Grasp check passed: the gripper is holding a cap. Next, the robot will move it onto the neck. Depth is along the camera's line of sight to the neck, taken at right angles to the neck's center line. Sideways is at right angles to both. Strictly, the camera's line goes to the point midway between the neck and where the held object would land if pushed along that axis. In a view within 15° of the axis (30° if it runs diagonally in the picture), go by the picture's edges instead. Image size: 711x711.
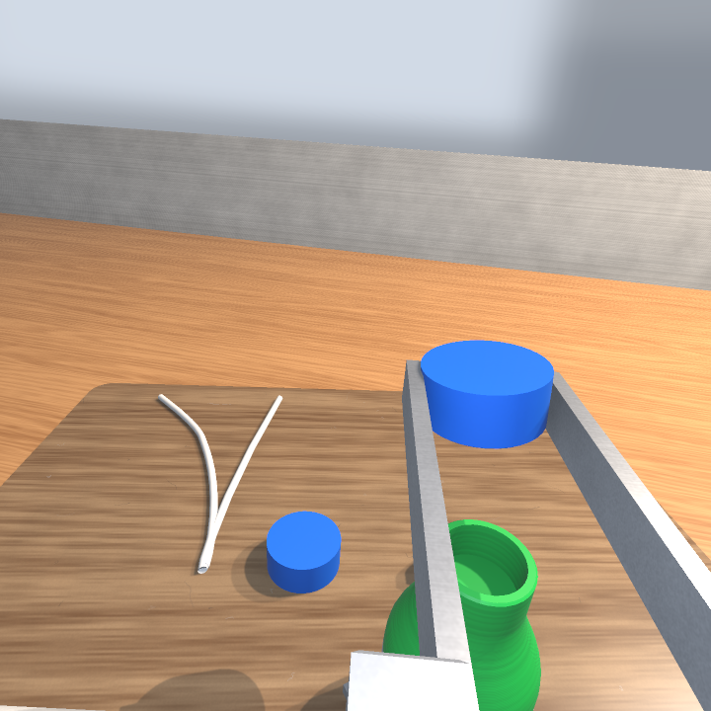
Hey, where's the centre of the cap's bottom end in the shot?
[481, 413]
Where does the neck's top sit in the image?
[483, 557]
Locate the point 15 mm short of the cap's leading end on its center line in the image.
[484, 368]
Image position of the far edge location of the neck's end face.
[489, 522]
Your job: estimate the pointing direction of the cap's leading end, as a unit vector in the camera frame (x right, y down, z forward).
[0.05, 0.91, 0.41]
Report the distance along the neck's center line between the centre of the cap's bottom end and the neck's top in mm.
36 mm
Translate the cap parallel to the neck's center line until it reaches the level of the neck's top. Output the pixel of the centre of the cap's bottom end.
[461, 505]
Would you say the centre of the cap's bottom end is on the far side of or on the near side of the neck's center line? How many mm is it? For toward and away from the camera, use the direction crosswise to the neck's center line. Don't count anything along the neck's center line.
far side, 19 mm
